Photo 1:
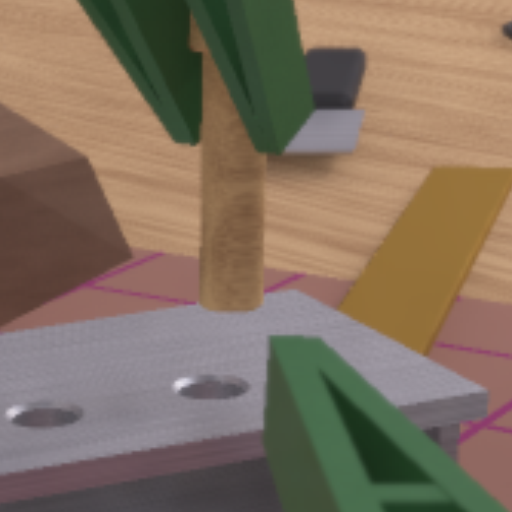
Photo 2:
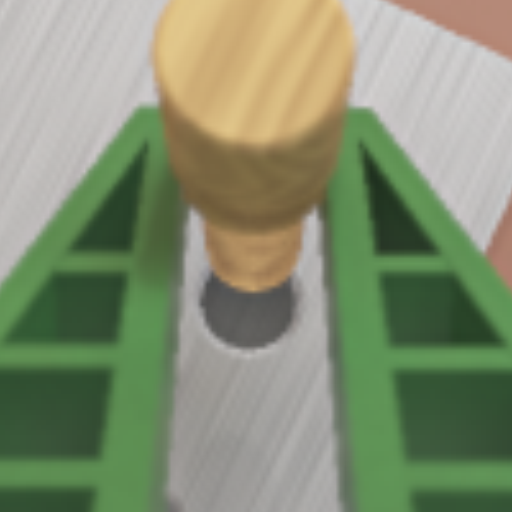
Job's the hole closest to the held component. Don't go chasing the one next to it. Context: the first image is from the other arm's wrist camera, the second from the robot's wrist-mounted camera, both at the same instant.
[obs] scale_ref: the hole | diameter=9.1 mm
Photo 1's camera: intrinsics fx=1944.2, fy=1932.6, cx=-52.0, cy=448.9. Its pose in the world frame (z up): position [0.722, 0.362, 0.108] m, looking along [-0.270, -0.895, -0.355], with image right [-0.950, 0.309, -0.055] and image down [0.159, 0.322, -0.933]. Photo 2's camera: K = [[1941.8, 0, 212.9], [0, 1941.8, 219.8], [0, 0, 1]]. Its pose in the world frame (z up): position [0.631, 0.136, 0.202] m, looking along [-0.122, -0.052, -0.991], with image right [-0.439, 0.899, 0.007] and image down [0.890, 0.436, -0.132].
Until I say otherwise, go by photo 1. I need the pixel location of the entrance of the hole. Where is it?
(211, 387)
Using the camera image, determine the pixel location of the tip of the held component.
(230, 306)
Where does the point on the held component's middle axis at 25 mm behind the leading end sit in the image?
(234, 122)
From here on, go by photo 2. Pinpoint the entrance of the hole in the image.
(248, 301)
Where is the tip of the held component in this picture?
(253, 244)
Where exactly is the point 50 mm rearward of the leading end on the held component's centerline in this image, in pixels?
(253, 99)
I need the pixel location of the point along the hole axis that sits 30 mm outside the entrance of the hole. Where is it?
(257, 266)
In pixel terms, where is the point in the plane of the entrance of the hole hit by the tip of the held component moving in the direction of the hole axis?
(250, 257)
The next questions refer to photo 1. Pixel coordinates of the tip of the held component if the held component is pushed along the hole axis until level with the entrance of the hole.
(231, 379)
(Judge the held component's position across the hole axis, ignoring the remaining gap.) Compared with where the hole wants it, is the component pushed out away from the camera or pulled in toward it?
Pushed out
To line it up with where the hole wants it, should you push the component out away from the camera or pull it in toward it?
Pull in
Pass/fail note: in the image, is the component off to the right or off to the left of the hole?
Off to the right
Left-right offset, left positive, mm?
-2.7 mm
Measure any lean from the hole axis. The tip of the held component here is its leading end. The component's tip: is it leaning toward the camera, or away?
toward
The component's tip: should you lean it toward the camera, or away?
away
